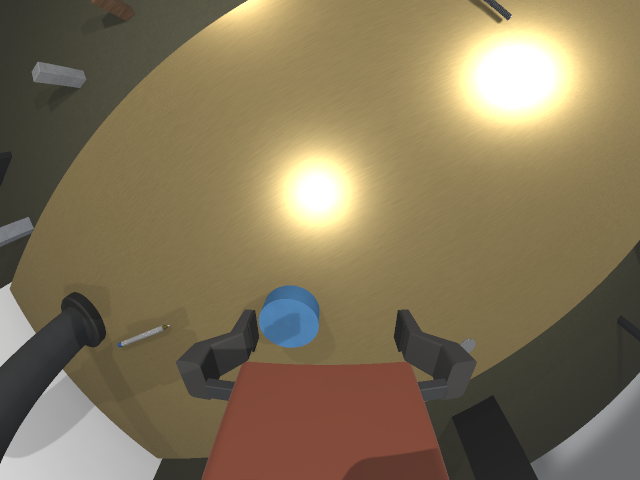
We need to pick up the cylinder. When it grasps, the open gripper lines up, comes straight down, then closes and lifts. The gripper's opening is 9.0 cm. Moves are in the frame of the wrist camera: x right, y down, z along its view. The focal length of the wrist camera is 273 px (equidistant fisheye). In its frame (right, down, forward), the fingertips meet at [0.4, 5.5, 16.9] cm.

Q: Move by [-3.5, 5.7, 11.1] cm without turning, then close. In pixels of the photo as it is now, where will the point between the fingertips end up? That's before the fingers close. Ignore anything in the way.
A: [291, 343]

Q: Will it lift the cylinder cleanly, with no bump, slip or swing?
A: No
